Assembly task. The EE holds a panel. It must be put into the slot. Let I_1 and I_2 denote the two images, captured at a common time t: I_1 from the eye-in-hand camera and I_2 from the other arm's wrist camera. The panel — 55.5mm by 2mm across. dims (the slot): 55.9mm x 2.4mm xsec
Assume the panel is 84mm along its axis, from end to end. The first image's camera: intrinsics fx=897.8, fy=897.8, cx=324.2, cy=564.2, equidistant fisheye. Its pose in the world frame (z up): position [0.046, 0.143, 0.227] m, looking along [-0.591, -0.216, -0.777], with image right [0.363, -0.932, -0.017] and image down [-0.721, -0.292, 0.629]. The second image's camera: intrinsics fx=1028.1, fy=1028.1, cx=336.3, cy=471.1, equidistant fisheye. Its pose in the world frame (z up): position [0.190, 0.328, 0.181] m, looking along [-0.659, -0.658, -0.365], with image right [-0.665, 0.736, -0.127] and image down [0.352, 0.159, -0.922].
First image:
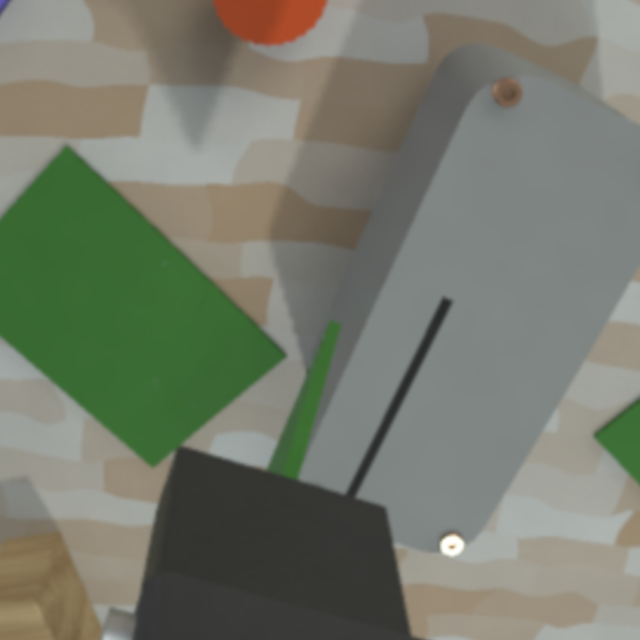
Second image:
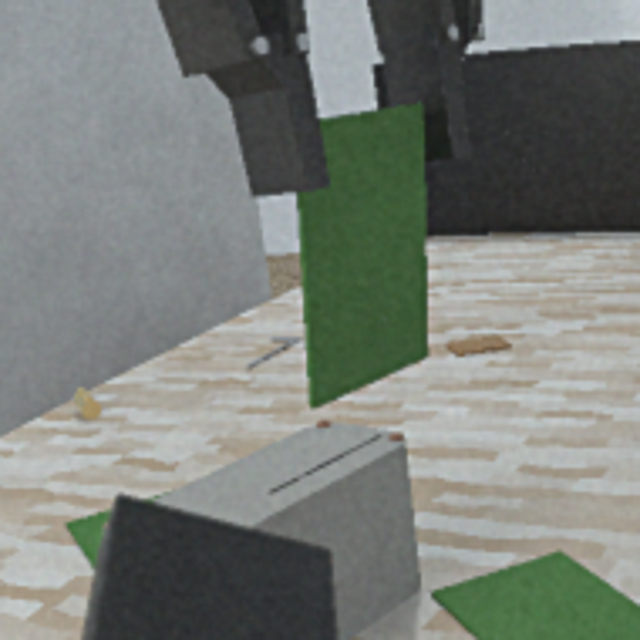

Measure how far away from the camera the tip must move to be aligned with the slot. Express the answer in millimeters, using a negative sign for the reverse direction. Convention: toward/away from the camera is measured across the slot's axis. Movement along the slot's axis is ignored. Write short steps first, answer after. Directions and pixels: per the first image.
The first image: tip at (279, 452), slot at (393, 409)
The second image: tip at (372, 381), slot at (328, 462)
Let g be the gap along the axis, d the offset away from the first image's camera, and s the offset to the right in the first image
s ≈ -22.3 mm
In the first image it looks 5.7 mm out along the axis: 0.49 g + 0.87 d + 0.1 s = 5.7
In the second image it looks 23.0 mm out along the axis: 0.93 g + 0.33 d + 0.14 s = 23.0
Solving: g = 31.1 mm, d = -8.4 mm
Answer: +8.4
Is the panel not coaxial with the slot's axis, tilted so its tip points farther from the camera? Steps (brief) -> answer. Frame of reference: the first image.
Tip at (279, 452)
10 mm back along its center line: (270, 480)
If it were straight, that would be at (276, 482)
The difference has a component of 1.9 px closer to the camera
At about 4.83 px/mm, that's 1.9 / 4.83 = 0.4 mm
Its rear end leans asin(0.4 / 10) = 2° that way, so its tip points farther from the camera
Answer: yes
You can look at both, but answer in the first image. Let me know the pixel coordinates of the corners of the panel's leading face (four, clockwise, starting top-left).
(329, 321), (340, 325), (238, 563), (229, 559)
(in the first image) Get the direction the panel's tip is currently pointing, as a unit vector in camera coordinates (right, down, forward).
[0.12, -0.59, 0.80]
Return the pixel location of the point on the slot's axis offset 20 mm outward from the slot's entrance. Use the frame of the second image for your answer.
(320, 406)
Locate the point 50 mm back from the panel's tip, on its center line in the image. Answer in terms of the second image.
(366, 224)
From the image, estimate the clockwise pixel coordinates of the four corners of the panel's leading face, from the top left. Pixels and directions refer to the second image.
(310, 408), (423, 357), (428, 358), (315, 410)
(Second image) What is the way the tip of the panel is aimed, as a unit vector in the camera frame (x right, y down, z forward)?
[0.05, 0.90, 0.43]
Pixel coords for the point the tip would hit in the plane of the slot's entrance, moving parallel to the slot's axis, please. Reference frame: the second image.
(383, 473)
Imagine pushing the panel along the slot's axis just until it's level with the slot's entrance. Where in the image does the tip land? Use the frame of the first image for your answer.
(288, 375)
